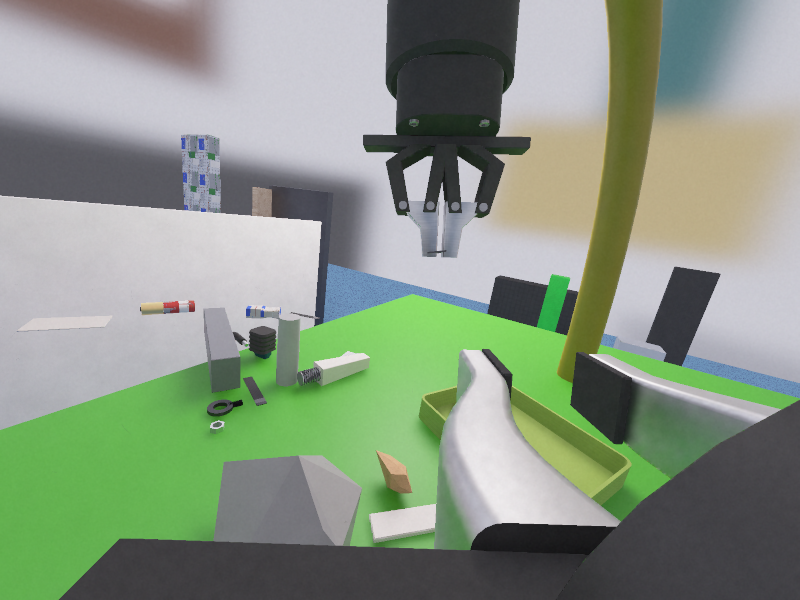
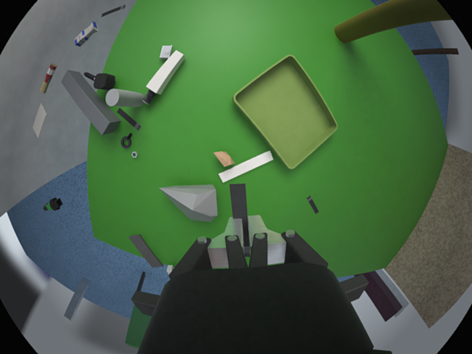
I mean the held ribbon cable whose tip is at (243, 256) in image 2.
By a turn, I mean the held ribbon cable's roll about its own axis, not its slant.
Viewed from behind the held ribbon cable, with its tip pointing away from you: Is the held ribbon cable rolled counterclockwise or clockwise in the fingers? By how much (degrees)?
clockwise, 8°
